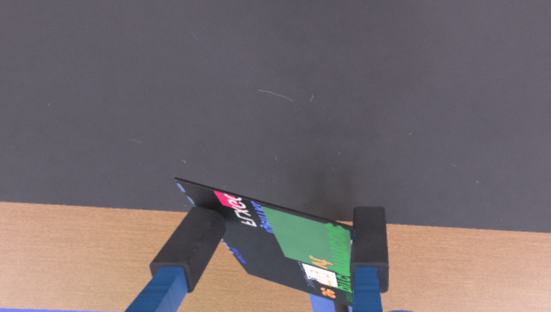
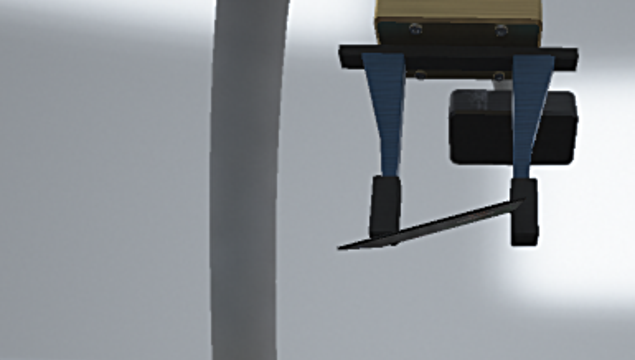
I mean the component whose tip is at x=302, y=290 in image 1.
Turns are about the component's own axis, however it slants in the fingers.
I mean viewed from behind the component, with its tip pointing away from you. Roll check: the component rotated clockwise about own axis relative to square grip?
yes
